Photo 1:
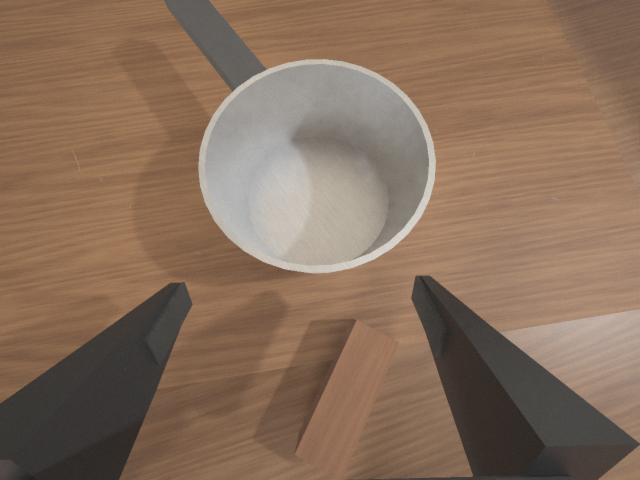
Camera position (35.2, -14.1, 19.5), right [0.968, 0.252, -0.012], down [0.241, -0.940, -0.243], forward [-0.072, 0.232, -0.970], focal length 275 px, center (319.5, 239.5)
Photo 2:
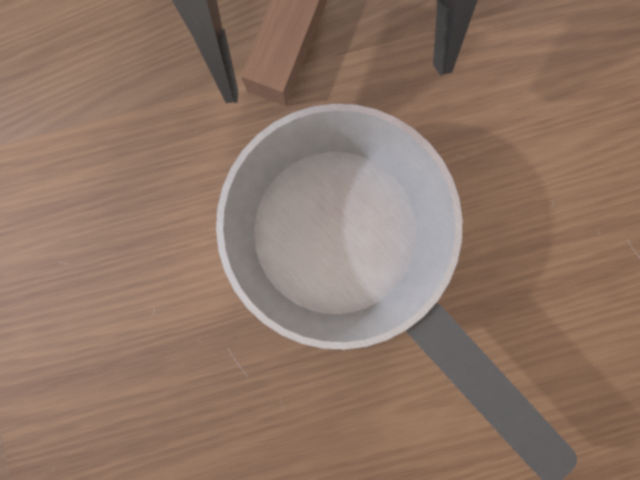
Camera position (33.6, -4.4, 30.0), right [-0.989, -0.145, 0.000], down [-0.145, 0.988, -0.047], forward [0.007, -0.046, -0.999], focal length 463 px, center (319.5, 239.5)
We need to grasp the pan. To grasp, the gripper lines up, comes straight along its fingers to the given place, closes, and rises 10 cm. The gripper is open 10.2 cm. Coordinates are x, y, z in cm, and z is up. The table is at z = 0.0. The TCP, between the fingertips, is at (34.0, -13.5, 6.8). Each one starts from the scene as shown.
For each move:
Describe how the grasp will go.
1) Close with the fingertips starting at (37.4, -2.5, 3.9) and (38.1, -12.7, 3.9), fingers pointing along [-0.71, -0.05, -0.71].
A finger hits the pan on the way in.
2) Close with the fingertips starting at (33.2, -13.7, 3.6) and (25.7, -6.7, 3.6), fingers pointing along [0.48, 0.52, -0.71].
It slips out as the fingers close.
